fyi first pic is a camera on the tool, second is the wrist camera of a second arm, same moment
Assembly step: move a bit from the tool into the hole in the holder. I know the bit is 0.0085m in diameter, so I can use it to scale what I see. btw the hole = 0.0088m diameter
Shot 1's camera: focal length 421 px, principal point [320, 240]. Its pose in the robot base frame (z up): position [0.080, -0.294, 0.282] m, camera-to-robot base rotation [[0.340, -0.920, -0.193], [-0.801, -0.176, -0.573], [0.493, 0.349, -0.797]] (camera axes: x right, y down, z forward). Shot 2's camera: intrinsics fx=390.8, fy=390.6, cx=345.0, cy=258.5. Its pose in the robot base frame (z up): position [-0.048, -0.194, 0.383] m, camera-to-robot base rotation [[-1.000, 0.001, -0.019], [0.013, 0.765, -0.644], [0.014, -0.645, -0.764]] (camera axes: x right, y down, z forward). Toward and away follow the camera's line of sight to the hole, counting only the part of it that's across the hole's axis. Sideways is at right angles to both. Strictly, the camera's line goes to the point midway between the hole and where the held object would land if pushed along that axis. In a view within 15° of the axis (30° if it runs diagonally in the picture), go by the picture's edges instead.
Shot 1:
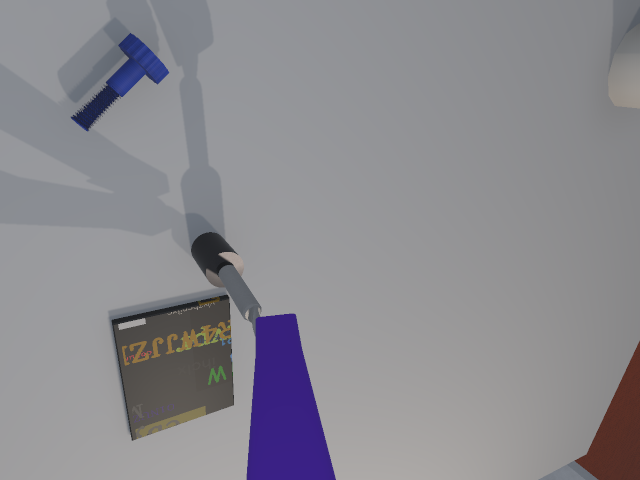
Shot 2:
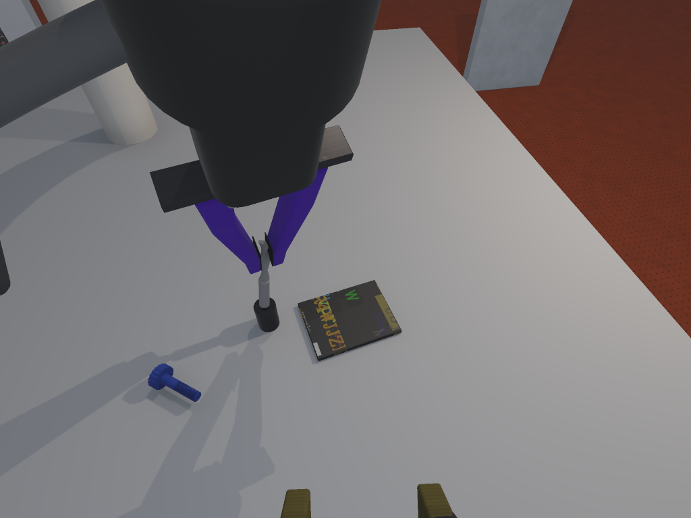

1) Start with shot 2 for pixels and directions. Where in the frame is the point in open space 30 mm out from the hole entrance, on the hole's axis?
[259, 284]
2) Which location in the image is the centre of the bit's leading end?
[264, 304]
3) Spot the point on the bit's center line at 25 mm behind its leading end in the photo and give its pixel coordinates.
[264, 285]
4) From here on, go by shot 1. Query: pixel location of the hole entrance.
[225, 269]
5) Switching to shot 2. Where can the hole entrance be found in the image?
[264, 306]
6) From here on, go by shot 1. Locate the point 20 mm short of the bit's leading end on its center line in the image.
[242, 296]
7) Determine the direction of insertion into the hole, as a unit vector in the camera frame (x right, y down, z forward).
[-0.49, -0.35, 0.80]
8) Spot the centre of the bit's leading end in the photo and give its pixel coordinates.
[226, 271]
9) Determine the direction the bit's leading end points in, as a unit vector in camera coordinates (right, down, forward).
[-0.49, -0.48, 0.73]
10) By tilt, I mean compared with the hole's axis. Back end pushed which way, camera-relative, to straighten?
Toward the camera.
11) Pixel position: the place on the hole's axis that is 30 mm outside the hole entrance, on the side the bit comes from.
[247, 299]
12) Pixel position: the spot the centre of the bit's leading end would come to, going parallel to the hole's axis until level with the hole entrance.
[225, 269]
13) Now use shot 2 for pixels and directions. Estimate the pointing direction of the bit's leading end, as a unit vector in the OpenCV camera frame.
[-0.14, 0.69, 0.71]
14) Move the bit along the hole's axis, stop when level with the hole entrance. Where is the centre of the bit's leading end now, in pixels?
[264, 305]
